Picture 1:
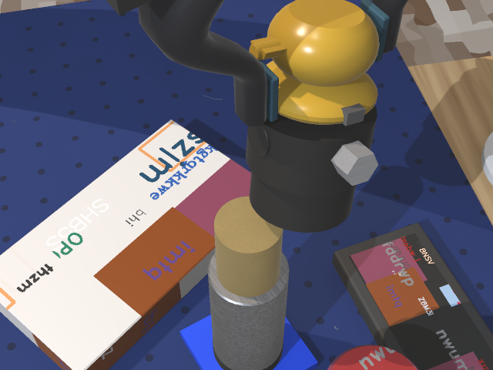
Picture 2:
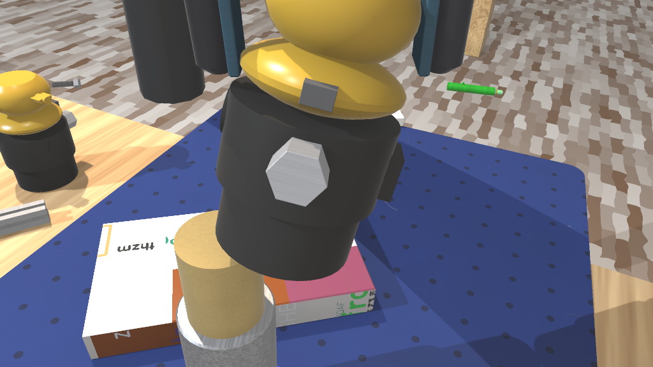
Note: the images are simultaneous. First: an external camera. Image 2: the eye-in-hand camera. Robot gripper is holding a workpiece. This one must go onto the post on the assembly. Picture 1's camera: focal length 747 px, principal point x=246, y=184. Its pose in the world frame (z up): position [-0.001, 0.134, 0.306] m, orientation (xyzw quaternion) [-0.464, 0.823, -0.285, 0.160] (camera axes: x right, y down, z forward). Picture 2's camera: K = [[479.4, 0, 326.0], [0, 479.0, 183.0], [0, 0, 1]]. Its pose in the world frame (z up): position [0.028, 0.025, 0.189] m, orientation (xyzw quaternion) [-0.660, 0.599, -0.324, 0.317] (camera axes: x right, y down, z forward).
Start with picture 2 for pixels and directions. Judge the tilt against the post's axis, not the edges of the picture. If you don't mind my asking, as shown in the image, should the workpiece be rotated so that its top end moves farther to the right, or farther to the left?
Its top end should move 13° farther to the left.
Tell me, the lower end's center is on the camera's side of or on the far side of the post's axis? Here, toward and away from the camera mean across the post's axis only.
camera's side
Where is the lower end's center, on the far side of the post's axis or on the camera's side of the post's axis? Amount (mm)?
camera's side, 8 mm
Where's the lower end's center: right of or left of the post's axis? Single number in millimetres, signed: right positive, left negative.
+17
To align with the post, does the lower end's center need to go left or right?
left
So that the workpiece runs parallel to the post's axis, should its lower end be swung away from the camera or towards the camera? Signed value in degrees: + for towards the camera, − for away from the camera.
-8
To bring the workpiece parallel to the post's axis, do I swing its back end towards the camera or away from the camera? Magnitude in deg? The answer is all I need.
towards, 8°
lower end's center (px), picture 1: x=300, y=199
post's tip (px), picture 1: x=248, y=224
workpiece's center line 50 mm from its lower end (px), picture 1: x=318, y=68
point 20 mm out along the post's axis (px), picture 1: x=248, y=187
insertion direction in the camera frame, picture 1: [0.00, 0.62, 0.79]
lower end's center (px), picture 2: x=283, y=238
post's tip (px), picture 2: x=218, y=237
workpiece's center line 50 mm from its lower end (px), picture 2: x=331, y=48
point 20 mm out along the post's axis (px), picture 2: x=211, y=178
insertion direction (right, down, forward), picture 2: [-0.05, 0.81, 0.59]
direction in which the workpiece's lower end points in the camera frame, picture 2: [-0.25, 0.87, 0.42]
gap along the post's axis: 5 mm
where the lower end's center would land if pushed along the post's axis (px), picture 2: x=283, y=252
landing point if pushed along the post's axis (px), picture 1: x=299, y=208
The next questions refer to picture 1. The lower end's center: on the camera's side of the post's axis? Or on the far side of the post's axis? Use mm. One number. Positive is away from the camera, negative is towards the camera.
+8
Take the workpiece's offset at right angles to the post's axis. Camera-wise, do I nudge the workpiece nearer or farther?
nearer
